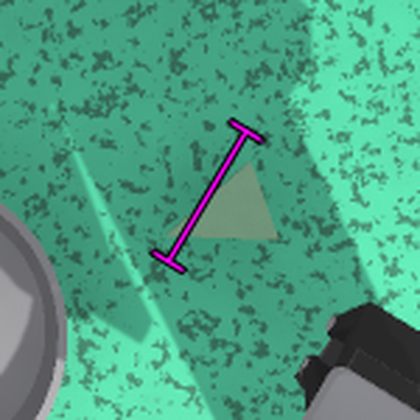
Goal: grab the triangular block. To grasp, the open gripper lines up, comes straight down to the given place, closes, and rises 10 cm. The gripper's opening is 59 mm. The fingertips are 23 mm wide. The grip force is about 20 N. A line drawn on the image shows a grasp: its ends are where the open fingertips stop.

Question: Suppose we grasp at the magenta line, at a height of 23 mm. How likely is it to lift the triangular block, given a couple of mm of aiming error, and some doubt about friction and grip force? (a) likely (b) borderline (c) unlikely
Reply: a
